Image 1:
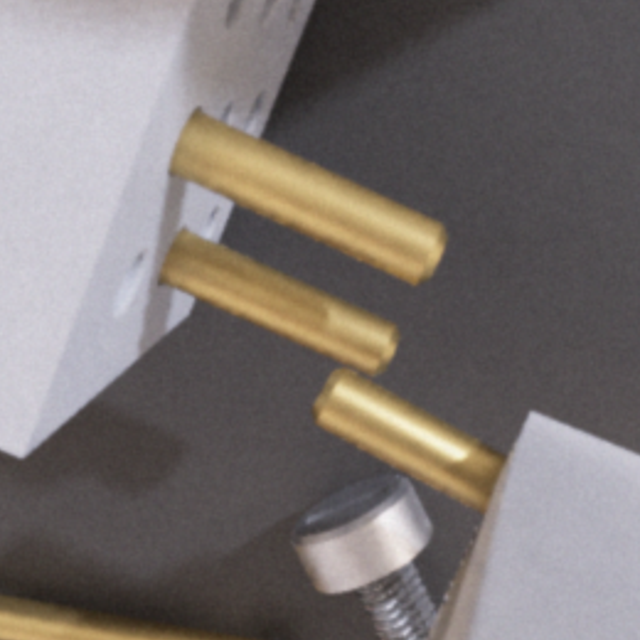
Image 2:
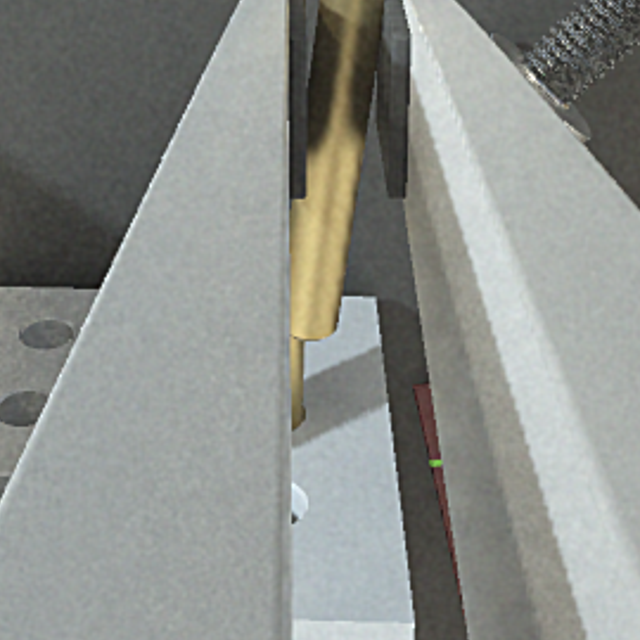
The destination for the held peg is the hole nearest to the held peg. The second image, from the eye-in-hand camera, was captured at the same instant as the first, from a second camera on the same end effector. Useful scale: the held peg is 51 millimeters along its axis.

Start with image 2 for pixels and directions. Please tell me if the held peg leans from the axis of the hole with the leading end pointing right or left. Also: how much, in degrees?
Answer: 5° left
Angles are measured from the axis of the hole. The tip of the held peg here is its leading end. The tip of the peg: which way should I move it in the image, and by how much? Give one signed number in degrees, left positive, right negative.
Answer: -5°
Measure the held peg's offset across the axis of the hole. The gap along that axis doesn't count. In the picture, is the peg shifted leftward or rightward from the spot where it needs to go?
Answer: It's shifted rightward.
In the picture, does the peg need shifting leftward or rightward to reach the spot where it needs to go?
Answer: It needs shifting leftward.
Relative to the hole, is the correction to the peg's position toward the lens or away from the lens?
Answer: Toward the lens
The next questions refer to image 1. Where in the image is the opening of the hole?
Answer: (131, 283)
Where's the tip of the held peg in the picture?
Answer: (321, 391)
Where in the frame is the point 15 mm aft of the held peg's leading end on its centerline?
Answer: (441, 455)
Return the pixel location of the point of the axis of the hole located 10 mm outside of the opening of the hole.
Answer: (219, 322)
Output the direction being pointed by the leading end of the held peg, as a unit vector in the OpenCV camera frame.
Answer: [-0.86, -0.48, -0.15]
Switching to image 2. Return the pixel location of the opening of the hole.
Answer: (274, 502)
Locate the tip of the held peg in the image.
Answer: (305, 328)
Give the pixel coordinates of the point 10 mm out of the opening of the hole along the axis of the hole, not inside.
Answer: (276, 430)
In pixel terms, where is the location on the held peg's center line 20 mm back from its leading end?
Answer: (328, 171)
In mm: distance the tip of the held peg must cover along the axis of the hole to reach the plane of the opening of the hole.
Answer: 22.8 mm
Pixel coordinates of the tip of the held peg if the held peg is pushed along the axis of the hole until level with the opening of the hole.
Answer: (298, 495)
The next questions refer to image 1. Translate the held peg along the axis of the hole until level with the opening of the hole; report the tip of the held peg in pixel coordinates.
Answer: (125, 304)
